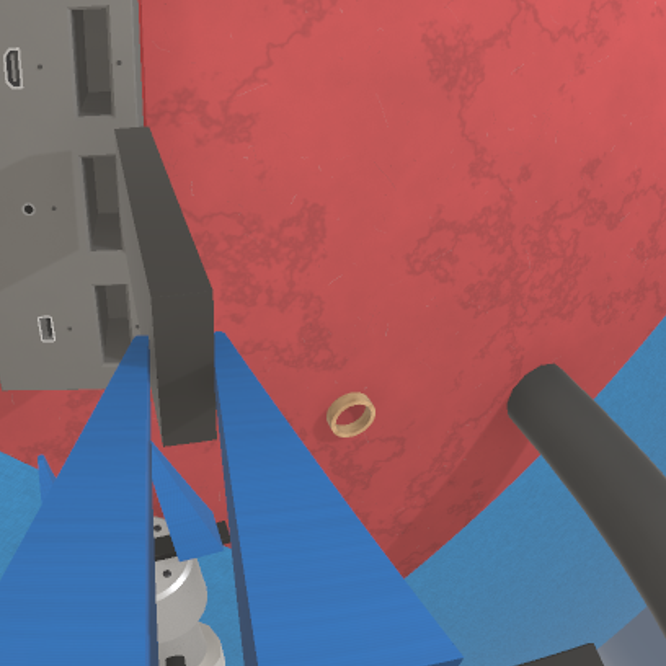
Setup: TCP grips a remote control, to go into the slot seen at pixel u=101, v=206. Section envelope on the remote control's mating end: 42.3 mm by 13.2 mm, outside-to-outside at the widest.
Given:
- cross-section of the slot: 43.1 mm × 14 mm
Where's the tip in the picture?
(134, 179)

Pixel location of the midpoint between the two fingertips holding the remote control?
(179, 340)

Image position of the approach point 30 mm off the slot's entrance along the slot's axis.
(95, 237)

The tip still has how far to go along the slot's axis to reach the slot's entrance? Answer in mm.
16.1 mm

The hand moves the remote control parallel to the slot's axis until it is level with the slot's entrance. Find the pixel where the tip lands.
(136, 165)

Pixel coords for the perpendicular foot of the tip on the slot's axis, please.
(98, 222)

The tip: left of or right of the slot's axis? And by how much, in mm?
11.6 mm right

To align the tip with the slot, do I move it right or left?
left

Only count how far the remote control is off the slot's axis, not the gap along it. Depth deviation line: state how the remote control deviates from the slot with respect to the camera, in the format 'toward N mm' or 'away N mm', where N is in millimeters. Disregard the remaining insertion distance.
toward 20.4 mm

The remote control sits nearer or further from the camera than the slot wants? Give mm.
Nearer, 20.4 mm.

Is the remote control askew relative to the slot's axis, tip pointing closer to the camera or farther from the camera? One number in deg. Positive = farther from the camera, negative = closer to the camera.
2

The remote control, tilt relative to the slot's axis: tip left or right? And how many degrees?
7° left

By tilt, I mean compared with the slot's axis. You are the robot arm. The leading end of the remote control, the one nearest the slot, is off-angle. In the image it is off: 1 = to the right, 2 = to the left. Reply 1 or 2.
2

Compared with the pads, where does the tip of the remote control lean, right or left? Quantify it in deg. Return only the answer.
7° left

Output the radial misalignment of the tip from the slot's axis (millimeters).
23.4
